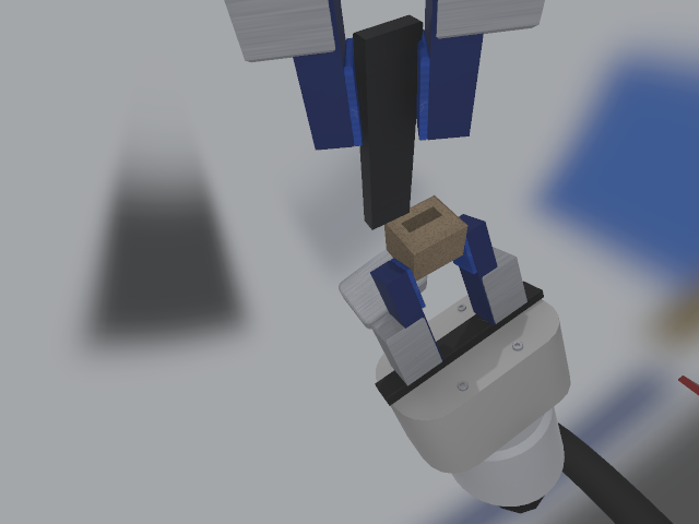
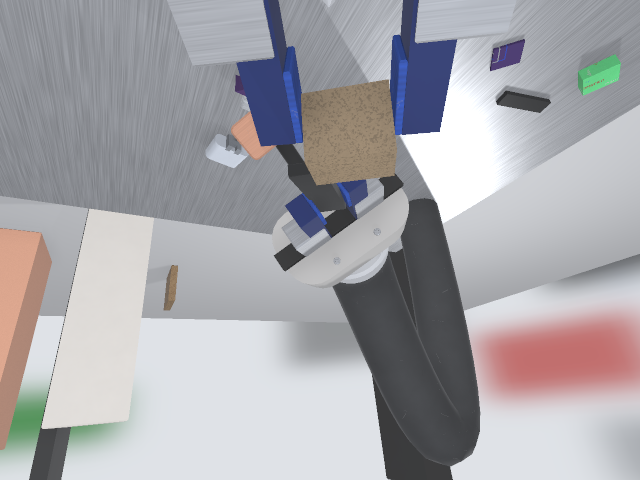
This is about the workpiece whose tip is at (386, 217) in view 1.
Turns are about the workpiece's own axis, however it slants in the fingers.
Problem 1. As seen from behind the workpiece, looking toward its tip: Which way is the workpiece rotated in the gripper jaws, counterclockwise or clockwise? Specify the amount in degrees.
Counterclockwise, 31°

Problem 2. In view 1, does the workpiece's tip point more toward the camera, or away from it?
Away
